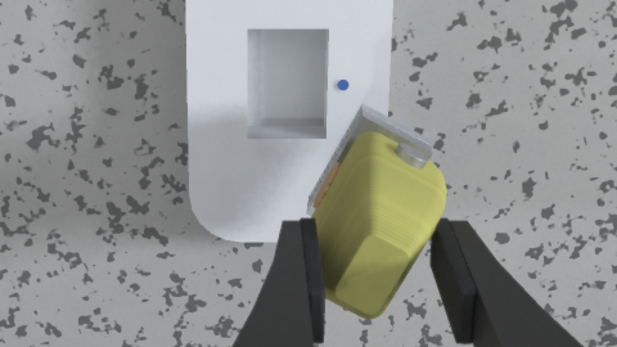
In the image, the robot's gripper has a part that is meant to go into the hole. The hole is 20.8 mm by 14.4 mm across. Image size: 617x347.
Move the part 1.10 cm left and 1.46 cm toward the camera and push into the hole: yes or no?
No. Swing the part's tail end 4 deg right and 6 deg away from the camera, pivoting on its tip. Turn it 27 deg counterclockwise, as seen from its tail end. Then make that move, and slide it straight in.
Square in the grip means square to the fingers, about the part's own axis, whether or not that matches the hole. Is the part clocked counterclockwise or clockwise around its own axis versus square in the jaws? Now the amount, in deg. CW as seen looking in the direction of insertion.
28 deg clockwise
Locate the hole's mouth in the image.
(287, 84)
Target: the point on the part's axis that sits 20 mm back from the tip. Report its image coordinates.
(369, 203)
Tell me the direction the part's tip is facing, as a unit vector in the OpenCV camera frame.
[0.10, -0.25, 0.96]
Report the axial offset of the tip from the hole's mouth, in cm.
1.00
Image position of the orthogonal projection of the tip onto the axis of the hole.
(289, 102)
